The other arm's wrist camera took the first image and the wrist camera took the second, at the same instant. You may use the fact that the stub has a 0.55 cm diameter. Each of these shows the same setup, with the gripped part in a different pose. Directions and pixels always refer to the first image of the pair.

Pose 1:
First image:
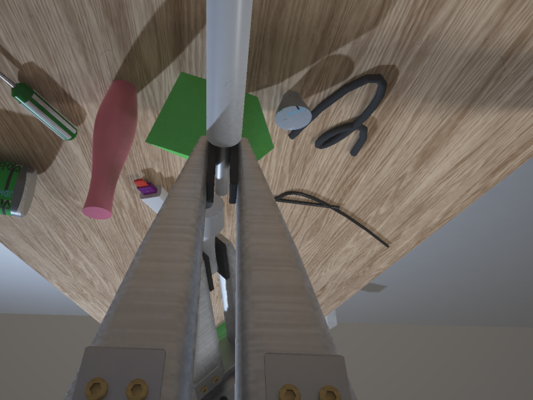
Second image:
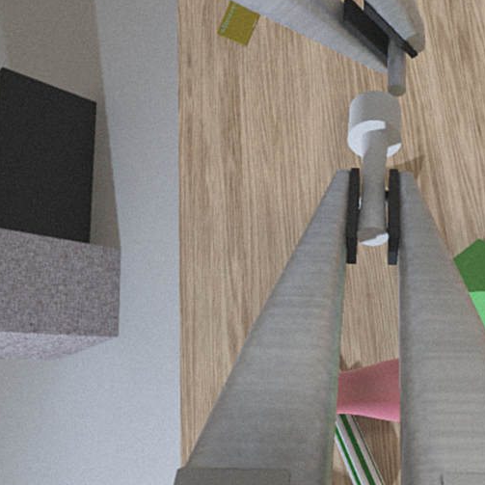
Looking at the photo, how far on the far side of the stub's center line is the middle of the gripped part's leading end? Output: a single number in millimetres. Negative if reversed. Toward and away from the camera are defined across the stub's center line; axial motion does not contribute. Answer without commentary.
-2
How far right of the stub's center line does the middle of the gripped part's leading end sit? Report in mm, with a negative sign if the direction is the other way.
-6
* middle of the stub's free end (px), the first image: (221, 191)
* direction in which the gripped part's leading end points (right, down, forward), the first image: [-0.01, -0.74, -0.67]
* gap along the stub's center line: 5 mm

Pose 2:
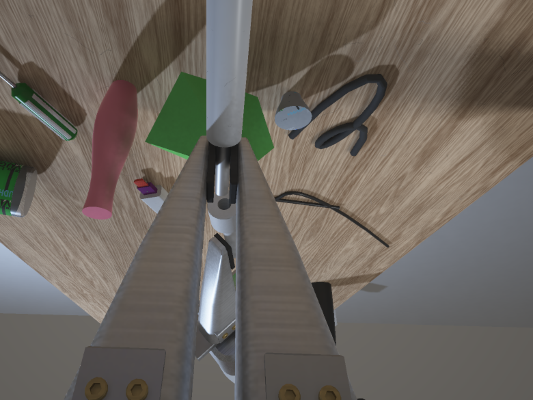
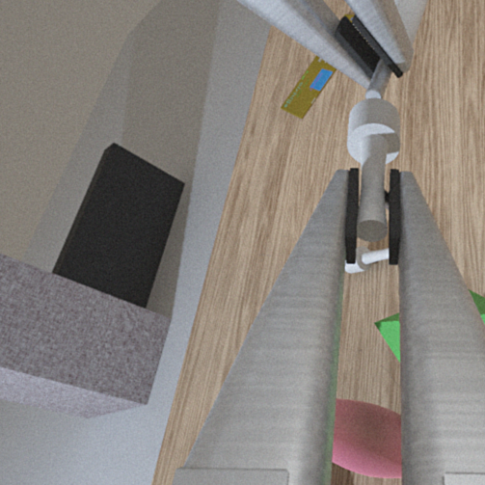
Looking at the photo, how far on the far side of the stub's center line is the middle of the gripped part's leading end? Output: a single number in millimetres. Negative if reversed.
2
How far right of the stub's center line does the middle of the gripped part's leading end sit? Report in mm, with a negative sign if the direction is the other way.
1
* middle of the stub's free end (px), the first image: (221, 191)
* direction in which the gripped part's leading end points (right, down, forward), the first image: [-0.10, -0.60, -0.80]
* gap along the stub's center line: 10 mm
